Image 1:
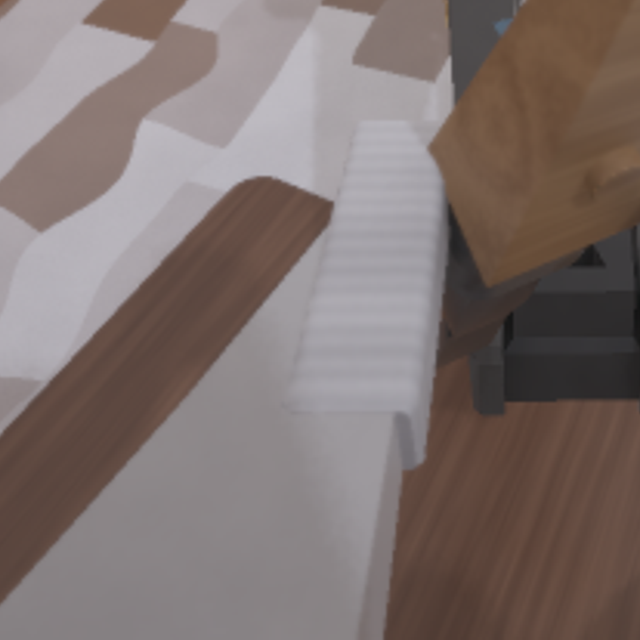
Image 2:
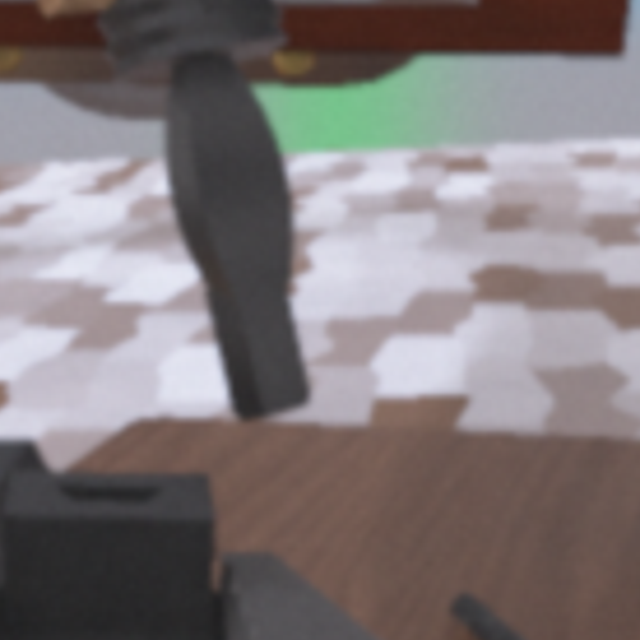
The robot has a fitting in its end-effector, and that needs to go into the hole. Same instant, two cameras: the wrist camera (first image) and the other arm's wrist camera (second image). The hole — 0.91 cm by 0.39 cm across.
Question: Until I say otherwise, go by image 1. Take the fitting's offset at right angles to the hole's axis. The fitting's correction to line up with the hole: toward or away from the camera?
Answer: Away
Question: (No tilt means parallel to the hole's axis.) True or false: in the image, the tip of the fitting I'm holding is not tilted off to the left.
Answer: False
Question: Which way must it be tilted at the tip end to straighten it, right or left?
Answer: right
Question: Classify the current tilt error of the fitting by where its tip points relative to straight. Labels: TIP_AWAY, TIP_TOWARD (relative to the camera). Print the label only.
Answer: TIP_AWAY
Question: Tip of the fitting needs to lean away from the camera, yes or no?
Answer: No
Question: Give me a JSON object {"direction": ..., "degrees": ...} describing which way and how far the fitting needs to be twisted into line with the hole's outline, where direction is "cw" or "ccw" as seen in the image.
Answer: {"direction": "cw", "degrees": 29}
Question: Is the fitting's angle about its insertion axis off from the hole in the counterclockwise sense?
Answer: Yes.
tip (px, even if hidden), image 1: (454, 348)
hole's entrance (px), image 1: (573, 255)
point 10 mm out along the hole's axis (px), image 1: (574, 206)
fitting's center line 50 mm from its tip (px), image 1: (564, 136)
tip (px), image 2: (280, 412)
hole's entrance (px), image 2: (110, 493)
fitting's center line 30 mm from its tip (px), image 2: (202, 70)
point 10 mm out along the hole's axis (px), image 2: (112, 372)
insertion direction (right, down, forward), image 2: [-0.01, 0.93, 0.37]
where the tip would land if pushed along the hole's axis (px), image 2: (278, 441)
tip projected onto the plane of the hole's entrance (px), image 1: (455, 361)
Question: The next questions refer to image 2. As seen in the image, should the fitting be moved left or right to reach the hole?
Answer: Left
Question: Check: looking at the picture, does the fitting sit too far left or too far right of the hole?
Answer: Too far right
